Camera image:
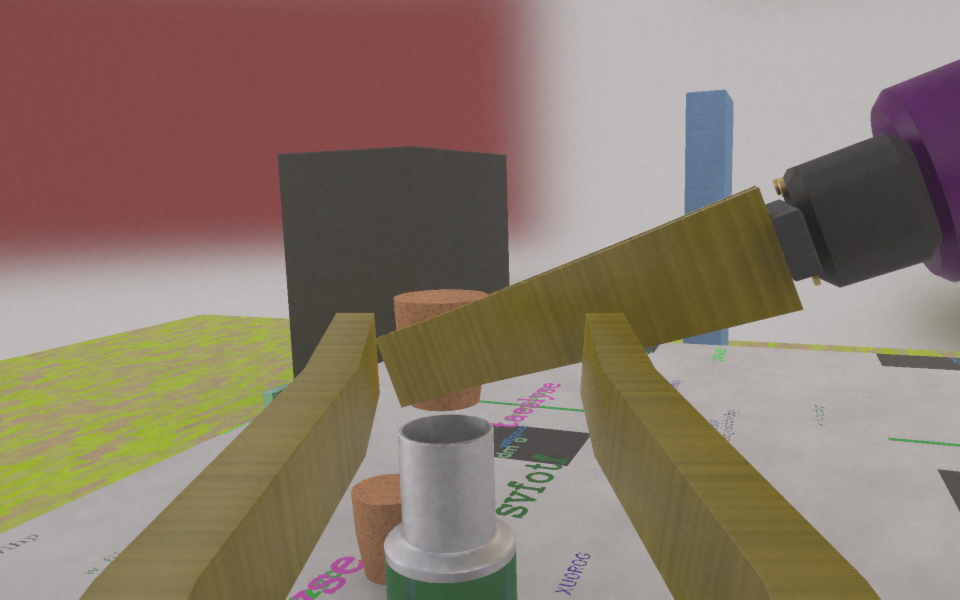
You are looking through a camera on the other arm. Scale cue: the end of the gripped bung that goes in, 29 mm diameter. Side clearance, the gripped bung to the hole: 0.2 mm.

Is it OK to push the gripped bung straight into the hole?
Yes. It's lined up and straight, so guide it straight in.
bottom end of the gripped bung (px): (444, 400)
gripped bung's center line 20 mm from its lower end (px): (442, 341)
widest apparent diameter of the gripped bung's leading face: 70 px
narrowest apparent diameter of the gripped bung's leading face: 20 px
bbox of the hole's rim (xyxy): [401, 414, 489, 443]
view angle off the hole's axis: 71°
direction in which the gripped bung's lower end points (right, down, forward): [0.02, 0.99, 0.15]
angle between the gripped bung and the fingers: 69°
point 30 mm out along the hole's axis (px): (442, 340)
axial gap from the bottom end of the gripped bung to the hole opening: 0.0096 m
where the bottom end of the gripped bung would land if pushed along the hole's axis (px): (445, 428)
